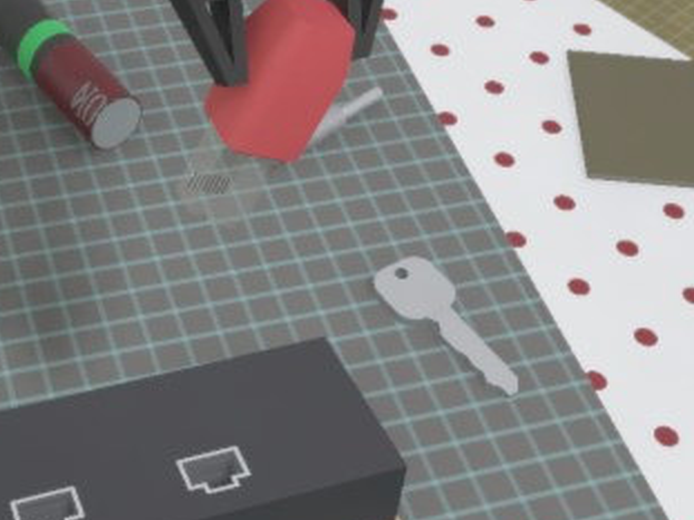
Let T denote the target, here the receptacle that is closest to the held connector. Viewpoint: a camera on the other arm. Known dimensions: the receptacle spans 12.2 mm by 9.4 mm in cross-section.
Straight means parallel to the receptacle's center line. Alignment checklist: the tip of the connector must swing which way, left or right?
right
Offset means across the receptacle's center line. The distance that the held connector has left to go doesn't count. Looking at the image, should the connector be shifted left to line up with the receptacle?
No
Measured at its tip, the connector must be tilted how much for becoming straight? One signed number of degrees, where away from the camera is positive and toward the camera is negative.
+3°
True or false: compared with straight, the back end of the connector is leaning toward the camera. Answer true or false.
false
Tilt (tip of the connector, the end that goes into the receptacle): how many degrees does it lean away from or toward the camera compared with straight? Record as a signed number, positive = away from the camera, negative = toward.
-3°
